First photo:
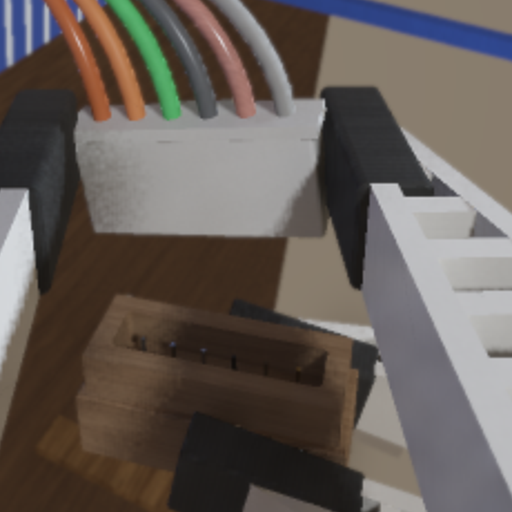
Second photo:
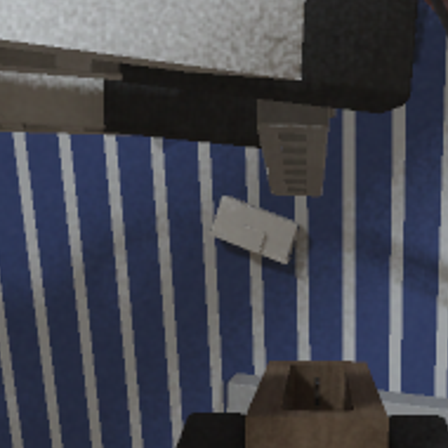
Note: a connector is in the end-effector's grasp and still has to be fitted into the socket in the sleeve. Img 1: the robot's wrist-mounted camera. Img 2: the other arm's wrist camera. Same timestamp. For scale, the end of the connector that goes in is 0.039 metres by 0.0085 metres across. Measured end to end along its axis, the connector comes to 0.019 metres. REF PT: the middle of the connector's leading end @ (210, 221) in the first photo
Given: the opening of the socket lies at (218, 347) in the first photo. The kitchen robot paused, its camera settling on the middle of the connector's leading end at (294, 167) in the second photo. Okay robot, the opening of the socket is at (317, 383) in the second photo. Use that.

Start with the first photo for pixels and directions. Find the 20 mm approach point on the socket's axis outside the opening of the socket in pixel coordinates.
(216, 261)

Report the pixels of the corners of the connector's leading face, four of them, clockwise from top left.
(111, 205), (331, 208), (325, 239), (92, 233)

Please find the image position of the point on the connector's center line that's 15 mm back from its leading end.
(195, 140)

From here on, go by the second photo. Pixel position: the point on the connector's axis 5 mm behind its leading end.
(295, 131)

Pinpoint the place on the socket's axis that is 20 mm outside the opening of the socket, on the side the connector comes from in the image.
(319, 246)

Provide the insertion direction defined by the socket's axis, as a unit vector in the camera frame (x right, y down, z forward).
[-0.01, 0.98, 0.19]

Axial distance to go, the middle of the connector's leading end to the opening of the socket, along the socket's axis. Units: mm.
31.0 mm

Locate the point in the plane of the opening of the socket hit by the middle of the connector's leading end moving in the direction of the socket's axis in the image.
(293, 383)

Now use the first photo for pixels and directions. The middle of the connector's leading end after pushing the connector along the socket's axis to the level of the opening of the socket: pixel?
(213, 361)

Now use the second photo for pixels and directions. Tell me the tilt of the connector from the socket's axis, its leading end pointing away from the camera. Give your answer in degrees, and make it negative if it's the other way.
-8

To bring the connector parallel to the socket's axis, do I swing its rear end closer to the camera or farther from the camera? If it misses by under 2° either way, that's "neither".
Closer

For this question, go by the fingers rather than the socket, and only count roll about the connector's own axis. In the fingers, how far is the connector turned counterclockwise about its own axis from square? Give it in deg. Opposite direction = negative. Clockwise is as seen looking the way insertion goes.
-16

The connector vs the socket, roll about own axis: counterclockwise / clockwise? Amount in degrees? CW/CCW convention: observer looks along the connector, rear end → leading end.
Counterclockwise, 1°

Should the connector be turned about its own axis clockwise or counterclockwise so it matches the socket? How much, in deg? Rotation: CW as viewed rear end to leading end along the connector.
Clockwise, 1°

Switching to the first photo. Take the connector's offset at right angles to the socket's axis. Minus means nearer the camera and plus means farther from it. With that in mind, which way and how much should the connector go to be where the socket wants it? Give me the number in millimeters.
+3.4 mm

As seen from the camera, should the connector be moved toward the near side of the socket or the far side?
far
